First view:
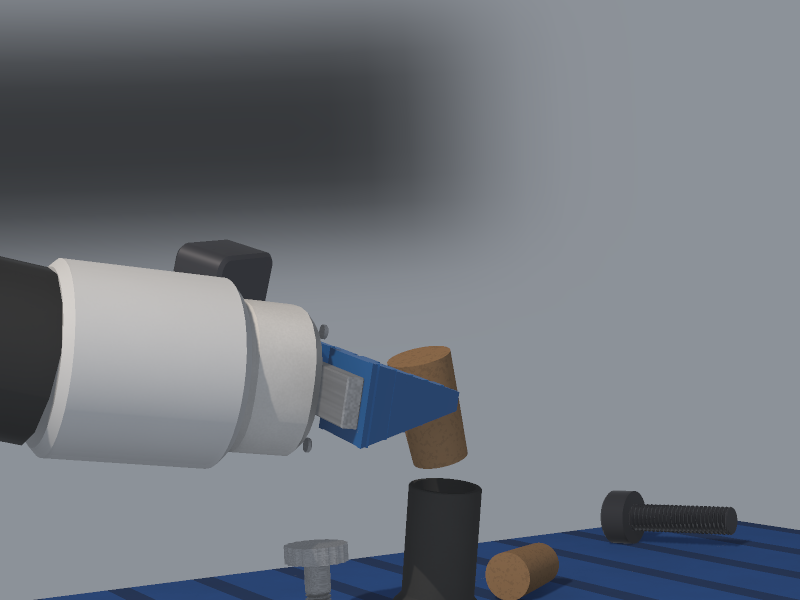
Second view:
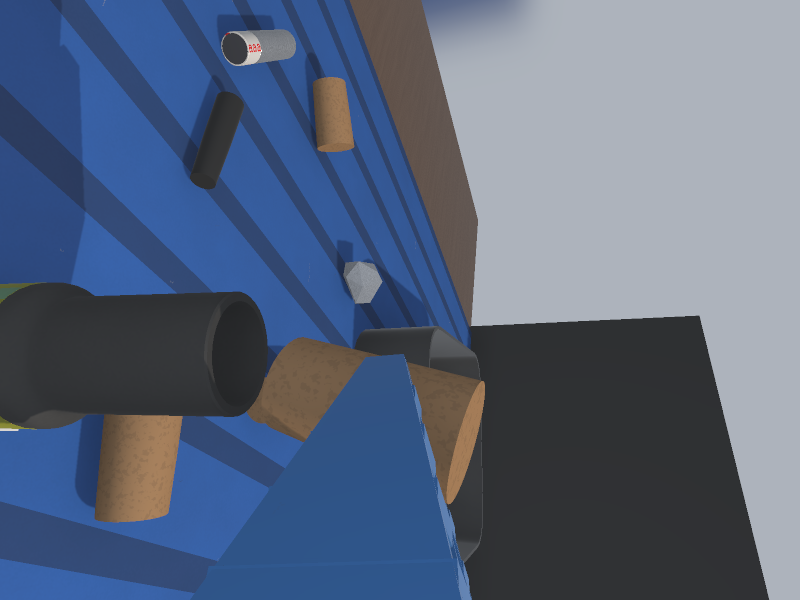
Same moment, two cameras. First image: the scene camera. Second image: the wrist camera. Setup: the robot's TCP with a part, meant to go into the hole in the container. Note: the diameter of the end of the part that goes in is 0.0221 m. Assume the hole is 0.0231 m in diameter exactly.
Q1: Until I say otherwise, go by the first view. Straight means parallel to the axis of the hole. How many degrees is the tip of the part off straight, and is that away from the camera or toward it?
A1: 8.7°, away from the camera
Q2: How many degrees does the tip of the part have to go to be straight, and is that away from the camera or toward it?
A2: 8.7°, toward the camera
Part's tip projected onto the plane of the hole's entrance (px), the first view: [438, 488]
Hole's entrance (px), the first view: [445, 485]
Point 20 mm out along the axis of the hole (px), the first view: [449, 432]
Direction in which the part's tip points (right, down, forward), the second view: [-0.91, -0.22, 0.34]
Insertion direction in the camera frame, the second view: [-0.98, 0.03, 0.18]
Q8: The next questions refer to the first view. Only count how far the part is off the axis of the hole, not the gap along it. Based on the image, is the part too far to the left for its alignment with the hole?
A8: Yes
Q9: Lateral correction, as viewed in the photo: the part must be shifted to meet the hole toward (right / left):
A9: Right
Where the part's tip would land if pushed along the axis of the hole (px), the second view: [242, 382]
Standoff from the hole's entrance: 11 mm
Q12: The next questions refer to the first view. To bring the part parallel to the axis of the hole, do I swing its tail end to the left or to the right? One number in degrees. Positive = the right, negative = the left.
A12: 15.2
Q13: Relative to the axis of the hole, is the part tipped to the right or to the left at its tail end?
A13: Left
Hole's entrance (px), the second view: [241, 353]
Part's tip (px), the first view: [440, 458]
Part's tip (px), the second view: [291, 382]
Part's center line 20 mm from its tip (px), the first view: [429, 407]
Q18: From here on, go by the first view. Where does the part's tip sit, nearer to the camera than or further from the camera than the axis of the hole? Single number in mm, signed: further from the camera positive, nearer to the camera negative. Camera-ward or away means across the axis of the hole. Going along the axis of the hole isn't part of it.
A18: -6
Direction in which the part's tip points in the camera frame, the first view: [0.21, 0.95, 0.23]
